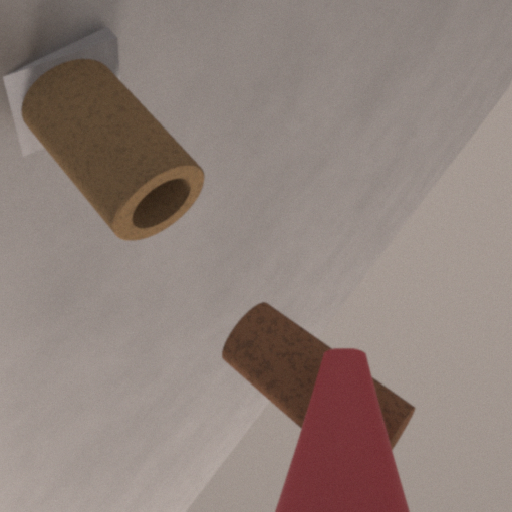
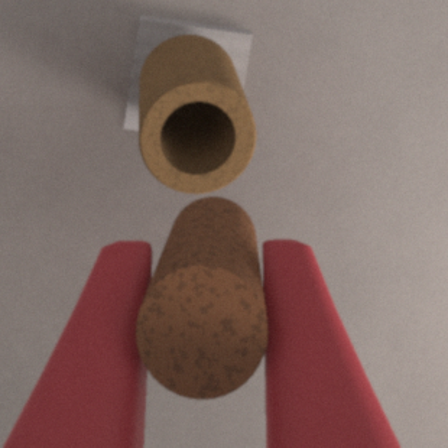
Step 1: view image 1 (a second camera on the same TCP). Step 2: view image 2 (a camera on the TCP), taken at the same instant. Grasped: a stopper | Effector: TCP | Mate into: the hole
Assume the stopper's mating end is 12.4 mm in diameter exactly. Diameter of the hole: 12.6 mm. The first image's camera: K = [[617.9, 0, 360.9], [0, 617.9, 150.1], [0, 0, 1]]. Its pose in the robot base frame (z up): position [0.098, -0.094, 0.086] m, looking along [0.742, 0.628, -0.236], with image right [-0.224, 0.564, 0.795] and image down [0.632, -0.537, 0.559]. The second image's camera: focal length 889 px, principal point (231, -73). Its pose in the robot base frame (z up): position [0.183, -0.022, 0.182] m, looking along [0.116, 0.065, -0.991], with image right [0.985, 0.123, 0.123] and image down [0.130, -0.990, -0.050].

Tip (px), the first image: (246, 331)
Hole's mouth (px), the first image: (162, 203)
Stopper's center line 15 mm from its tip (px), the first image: (315, 385)
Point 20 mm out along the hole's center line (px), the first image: (228, 278)
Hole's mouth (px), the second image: (198, 138)
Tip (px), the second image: (213, 240)
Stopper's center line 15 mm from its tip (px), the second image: (208, 279)
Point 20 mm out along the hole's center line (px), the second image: (206, 186)
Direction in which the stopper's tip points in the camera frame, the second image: [0.02, 0.05, 1.00]
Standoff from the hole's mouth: 29 mm
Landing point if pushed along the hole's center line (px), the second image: (199, 158)
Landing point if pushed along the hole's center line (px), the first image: (146, 214)
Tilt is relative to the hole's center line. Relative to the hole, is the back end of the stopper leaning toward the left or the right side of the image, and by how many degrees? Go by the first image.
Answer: Toward the right side, 10 degrees
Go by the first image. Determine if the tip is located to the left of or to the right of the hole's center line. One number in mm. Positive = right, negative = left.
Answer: -3
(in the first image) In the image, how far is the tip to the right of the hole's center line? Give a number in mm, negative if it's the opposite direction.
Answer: -3
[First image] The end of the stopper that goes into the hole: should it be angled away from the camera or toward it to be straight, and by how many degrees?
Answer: Toward the camera, 5°
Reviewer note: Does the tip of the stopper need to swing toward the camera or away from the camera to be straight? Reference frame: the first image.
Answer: The tip needs to swing 5° toward the camera.
